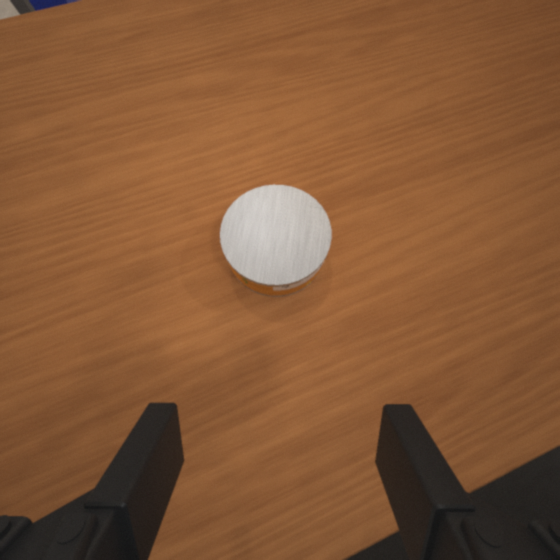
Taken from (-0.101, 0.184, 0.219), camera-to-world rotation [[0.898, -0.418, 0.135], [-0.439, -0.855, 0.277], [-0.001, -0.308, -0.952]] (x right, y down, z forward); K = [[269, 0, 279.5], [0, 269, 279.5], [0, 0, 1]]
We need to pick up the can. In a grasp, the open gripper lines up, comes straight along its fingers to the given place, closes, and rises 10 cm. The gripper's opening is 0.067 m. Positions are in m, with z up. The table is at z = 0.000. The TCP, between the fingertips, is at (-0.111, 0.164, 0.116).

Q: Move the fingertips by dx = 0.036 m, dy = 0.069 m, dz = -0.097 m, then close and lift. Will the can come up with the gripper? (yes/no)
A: no

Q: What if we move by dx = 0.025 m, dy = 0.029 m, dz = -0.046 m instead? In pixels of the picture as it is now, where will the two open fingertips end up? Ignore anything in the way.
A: (236, 337) and (359, 338)

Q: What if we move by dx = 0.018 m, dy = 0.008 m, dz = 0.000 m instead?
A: (222, 385) and (410, 387)

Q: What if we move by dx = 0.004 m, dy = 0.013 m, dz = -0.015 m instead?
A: (193, 387) and (357, 388)

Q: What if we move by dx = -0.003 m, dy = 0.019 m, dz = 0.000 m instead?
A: (155, 382) and (341, 384)
